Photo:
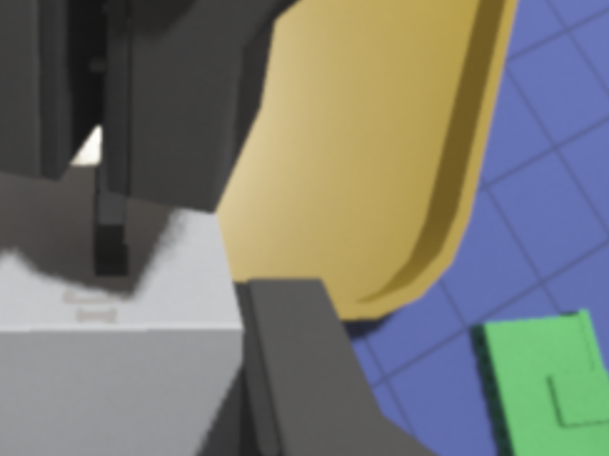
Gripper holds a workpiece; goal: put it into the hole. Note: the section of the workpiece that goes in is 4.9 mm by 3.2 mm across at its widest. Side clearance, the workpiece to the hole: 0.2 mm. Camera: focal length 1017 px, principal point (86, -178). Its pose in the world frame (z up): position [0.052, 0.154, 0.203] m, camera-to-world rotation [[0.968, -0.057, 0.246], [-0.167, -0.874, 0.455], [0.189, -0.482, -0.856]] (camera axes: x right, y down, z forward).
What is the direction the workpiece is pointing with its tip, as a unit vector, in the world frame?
[-0.02, -0.70, -0.71]
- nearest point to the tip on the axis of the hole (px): (111, 257)
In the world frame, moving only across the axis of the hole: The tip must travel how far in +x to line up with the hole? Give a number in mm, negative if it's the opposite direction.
0.1
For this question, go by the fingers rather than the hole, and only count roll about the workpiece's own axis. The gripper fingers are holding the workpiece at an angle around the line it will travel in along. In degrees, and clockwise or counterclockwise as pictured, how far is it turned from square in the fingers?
21.1 degrees, counterclockwise
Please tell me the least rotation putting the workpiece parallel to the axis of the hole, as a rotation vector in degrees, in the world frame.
[-5, -1, 1]
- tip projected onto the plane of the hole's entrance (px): (107, 253)
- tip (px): (107, 249)
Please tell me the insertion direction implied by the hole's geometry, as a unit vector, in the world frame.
[0.00, -0.76, -0.65]
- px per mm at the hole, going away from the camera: 5.8
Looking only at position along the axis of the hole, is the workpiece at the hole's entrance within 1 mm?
yes
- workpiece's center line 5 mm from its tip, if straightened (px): (107, 209)
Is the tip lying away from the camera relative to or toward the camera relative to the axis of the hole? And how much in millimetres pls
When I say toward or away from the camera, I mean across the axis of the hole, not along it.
away, 1.3 mm
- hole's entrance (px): (111, 260)
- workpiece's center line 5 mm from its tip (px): (109, 211)
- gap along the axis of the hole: 0.4 mm
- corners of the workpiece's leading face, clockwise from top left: (92, 234), (120, 235), (122, 265), (93, 265)
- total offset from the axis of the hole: 1.4 mm
